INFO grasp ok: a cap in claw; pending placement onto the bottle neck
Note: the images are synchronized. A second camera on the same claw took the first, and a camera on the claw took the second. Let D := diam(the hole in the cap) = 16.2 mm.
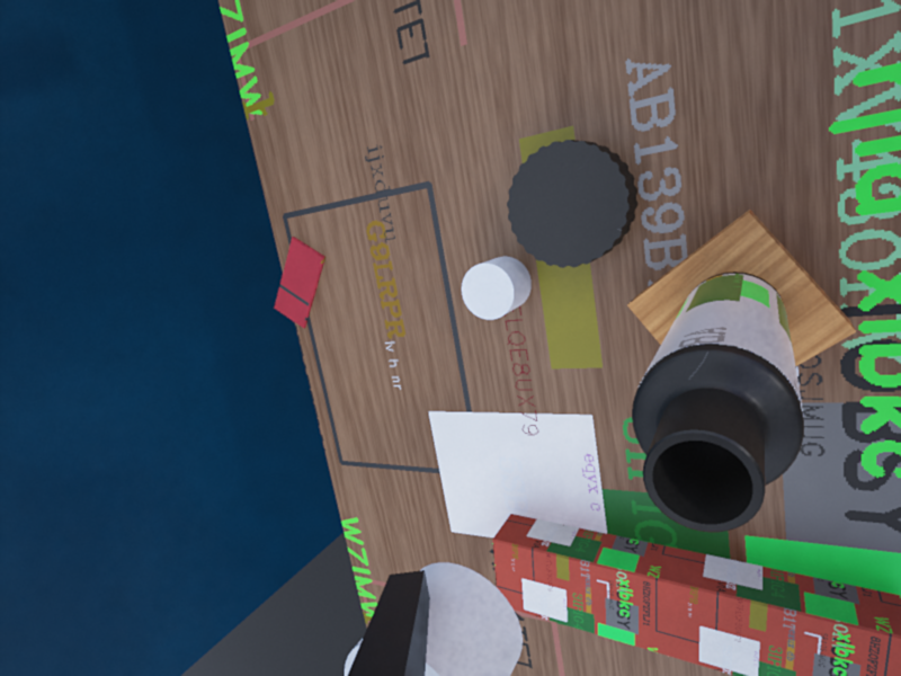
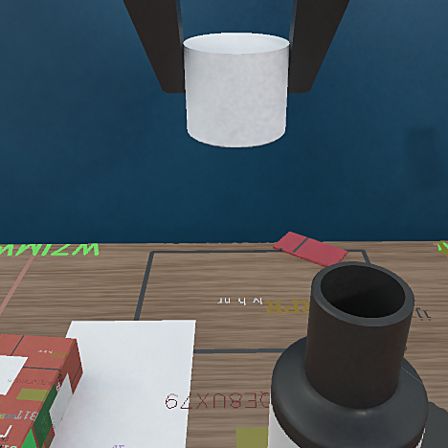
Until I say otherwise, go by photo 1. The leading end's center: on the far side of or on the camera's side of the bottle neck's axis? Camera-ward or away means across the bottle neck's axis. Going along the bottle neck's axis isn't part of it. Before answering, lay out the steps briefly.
Photo 1: leading end at (464, 617), bottle neck at (700, 483)
Photo 2: leading end at (236, 129), bottle neck at (362, 289)
Let g be the gap along the axis, d the offset away from photo 1's camera, and s the offset to the right in photo 1
s ≈ -21.4 mm
In photo 1 it looks 29.3 mm out along the axis: 0.49 g + 0.85 d + 0.22 s = 29.3
In photo 2 it looks 26.8 mm out along the axis: 0.8 g + 0.1 d - 0.6 s = 26.8
Solving: g = 13.4 mm, d = 32.3 mm
=> far side
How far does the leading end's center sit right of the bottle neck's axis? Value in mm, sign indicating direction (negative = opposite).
-21.4
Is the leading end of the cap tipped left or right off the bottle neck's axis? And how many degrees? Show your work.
Leading end at (464, 617)
10 mm back along its center line: (432, 666)
If it were straight, that would be at (432, 666)
The difference has a component of 0.0 px right
At about 7.35 px/mm, that's 0.0 / 7.35 = 0.0 mm
Its rear end leans asin(0.0 / 10) = 0° that way
=> 0 degrees
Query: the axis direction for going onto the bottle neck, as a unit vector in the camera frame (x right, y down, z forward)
[0.47, -0.26, 0.84]
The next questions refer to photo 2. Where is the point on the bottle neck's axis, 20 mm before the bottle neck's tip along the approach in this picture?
(379, 172)
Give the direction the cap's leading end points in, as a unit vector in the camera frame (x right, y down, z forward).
[0.00, 0.88, 0.47]
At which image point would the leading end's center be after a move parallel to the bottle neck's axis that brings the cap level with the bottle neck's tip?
(236, 189)
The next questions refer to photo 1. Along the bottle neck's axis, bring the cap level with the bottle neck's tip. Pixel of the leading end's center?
(498, 564)
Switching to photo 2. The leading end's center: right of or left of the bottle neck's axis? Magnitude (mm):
left, 23.4 mm
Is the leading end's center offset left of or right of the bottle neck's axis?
left
